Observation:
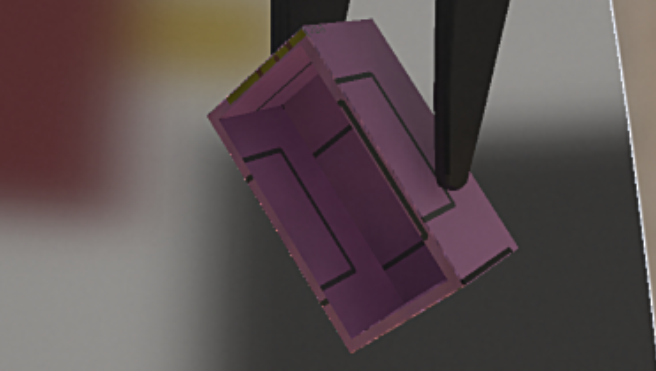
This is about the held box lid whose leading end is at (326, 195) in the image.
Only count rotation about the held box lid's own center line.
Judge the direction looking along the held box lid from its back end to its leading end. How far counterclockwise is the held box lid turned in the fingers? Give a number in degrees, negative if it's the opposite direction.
-25
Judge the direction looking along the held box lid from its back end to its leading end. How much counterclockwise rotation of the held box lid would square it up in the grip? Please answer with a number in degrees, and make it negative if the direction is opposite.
25
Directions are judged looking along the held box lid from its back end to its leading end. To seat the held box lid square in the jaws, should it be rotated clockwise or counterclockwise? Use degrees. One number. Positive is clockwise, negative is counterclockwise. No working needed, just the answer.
-25
